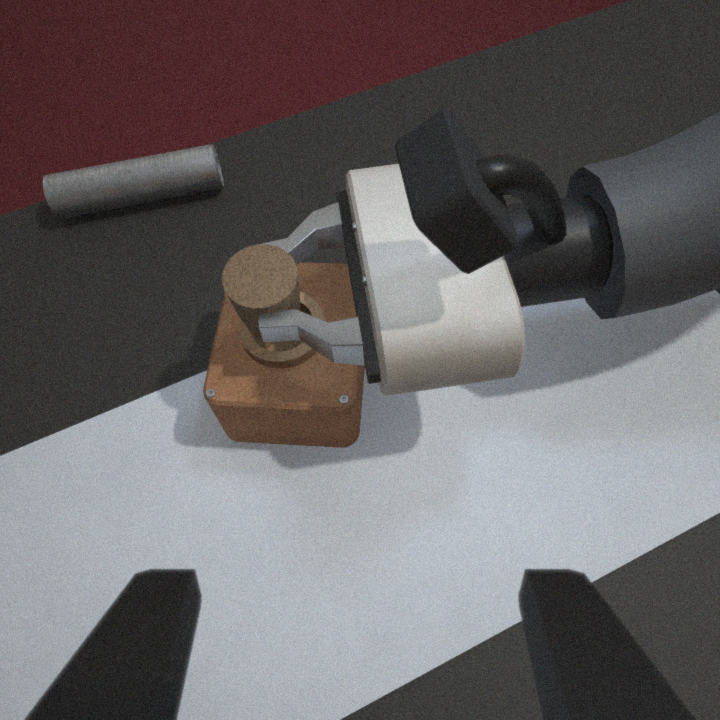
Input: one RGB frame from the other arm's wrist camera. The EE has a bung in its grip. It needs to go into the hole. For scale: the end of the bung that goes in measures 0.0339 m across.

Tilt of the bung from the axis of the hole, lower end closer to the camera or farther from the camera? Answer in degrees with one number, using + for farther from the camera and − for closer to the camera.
+5
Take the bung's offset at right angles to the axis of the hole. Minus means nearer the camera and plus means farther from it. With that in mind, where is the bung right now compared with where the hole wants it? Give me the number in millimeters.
+3.1 mm
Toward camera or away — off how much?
3.1 mm away from the camera.
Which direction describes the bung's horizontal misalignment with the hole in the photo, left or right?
Left
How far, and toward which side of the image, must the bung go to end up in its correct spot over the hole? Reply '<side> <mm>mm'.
right 3.4mm
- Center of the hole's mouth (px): (281, 324)
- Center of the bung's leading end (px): (272, 316)
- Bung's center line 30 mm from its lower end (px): (263, 286)
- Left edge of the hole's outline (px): (250, 332)
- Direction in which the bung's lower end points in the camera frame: [0.02, 0.43, 0.90]
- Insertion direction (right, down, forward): [0.04, 0.50, 0.87]
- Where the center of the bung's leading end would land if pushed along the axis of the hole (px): (274, 321)
